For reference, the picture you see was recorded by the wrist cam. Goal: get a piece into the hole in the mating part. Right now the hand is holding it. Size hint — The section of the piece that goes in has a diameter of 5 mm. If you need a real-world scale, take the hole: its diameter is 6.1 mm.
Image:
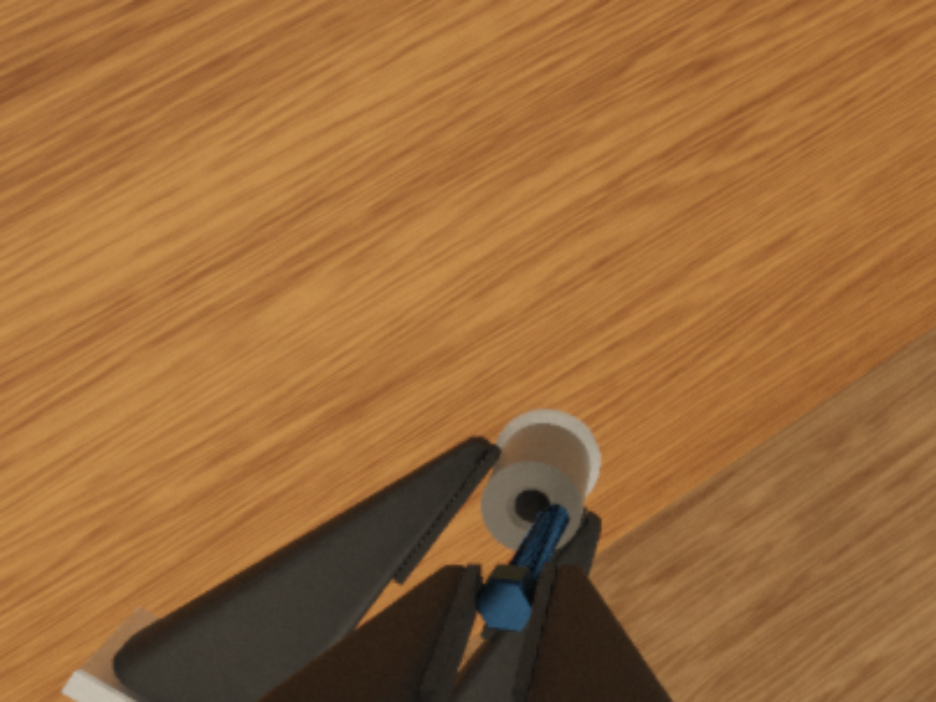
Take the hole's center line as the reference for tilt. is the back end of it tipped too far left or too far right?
left
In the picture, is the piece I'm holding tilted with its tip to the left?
No
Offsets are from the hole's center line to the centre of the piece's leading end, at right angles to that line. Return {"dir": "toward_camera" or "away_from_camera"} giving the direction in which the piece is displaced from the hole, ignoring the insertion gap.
{"dir": "toward_camera"}
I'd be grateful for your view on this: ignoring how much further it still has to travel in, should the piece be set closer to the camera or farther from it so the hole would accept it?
farther
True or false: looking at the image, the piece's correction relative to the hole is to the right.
False
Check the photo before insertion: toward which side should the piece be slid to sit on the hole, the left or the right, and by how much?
The left, 4.1 mm
